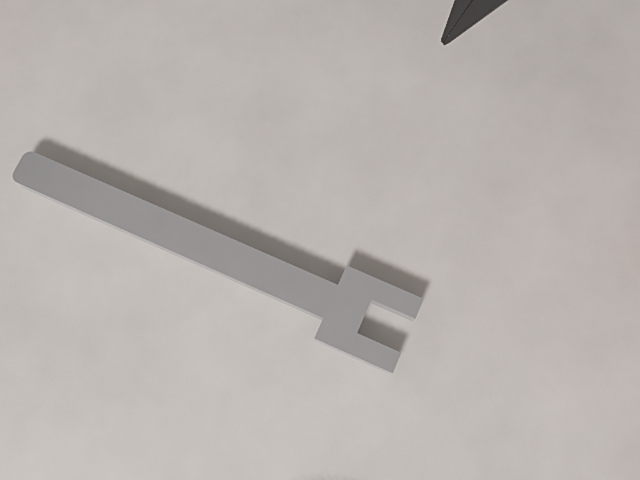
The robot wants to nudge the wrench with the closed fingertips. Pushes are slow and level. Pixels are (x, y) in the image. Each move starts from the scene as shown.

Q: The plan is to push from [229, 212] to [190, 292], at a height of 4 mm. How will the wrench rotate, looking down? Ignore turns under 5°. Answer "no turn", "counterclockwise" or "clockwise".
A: counterclockwise

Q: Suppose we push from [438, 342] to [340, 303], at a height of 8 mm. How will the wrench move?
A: It slides along with almost no turn.

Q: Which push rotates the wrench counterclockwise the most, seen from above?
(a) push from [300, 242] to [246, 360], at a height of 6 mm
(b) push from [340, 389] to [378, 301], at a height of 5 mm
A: (b)

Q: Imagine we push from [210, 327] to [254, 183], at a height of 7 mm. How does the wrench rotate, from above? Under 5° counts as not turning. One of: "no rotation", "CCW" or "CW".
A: CCW

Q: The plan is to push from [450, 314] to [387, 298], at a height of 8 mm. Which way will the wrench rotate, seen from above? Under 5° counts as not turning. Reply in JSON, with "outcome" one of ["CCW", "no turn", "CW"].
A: {"outcome": "no turn"}

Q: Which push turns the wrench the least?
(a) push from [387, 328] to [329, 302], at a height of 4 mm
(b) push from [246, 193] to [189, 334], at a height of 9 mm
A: (a)
